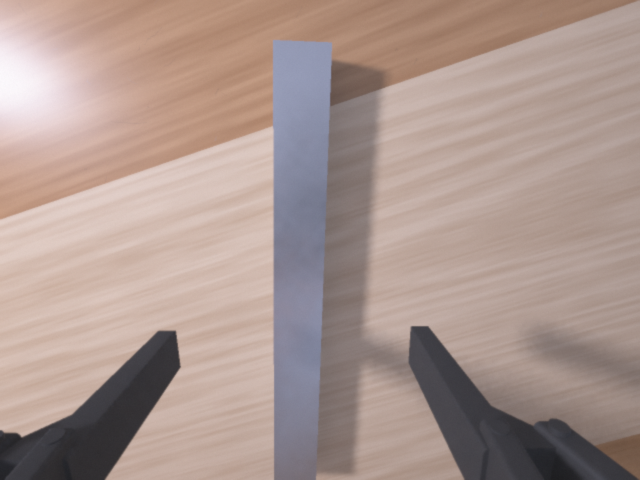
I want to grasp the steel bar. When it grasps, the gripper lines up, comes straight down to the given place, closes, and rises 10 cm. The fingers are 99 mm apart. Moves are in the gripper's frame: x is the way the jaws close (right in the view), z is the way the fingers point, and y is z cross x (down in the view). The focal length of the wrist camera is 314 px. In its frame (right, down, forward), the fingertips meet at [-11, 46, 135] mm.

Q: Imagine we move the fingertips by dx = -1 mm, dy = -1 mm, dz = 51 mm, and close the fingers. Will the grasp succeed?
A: Yes

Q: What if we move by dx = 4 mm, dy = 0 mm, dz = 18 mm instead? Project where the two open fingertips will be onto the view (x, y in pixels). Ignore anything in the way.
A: [203, 327] and [407, 324]

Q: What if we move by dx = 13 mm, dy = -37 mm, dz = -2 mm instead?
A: [200, 267] and [449, 263]

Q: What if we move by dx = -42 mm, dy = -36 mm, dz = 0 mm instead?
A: [61, 270] and [309, 266]

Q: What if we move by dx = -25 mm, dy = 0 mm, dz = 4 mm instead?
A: [126, 345] and [351, 340]

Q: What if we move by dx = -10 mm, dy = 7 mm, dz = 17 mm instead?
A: [175, 342] and [378, 338]

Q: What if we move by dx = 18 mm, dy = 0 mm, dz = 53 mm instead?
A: [246, 297] and [413, 295]

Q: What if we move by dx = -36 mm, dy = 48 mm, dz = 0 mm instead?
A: [111, 443] and [326, 438]
